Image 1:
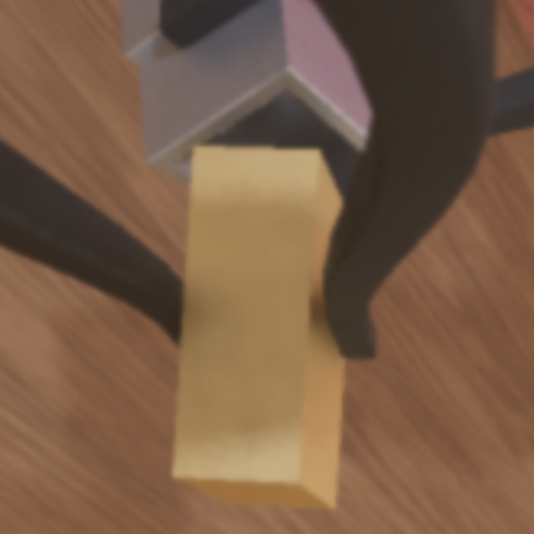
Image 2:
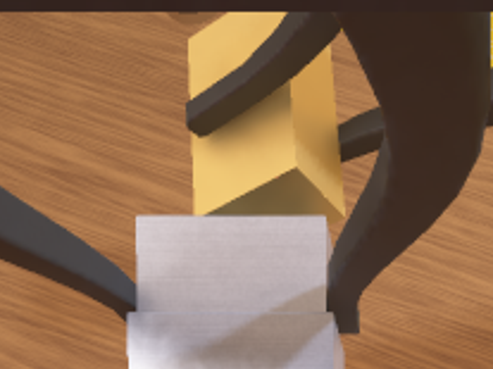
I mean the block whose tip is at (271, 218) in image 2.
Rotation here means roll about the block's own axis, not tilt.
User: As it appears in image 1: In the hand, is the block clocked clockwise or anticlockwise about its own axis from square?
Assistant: anticlockwise
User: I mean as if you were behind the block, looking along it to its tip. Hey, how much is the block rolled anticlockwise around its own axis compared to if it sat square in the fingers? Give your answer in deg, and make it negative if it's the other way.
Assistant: +4
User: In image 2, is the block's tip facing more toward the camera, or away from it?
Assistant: toward
